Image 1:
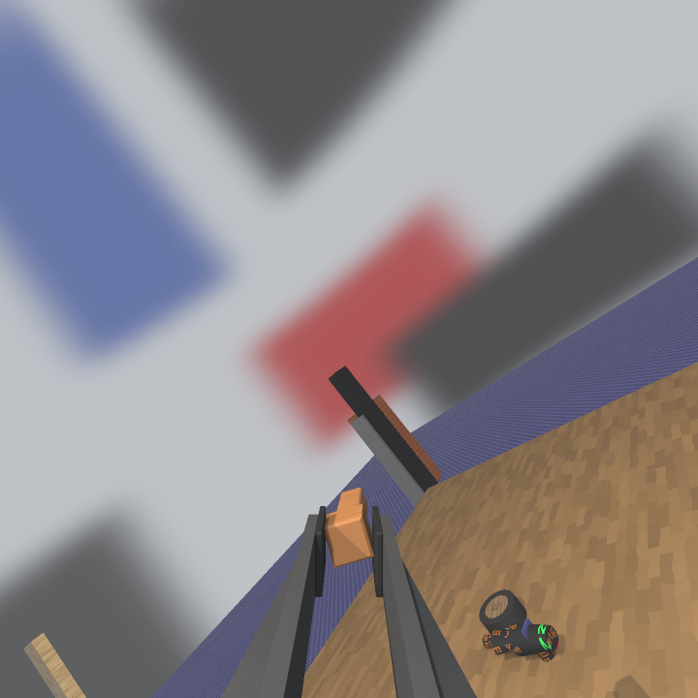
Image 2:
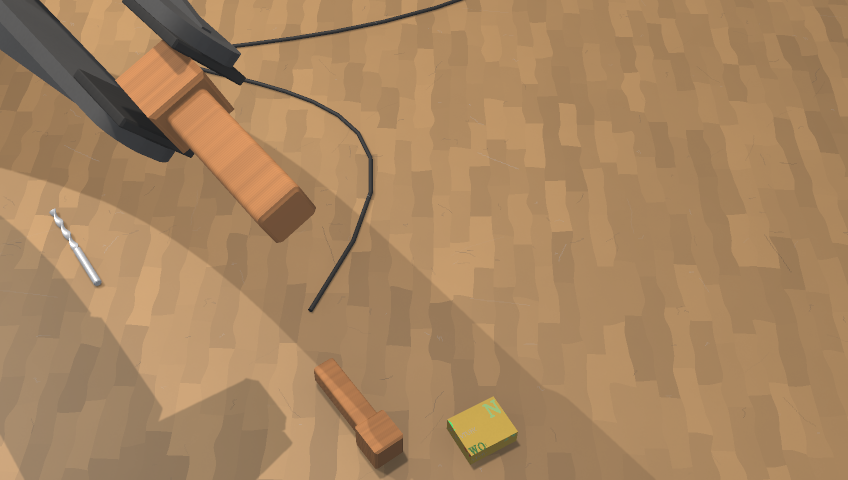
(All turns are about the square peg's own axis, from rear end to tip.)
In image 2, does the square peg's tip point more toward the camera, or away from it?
toward
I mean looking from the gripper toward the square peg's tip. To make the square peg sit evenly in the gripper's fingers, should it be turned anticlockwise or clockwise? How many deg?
clockwise, 17 degrees
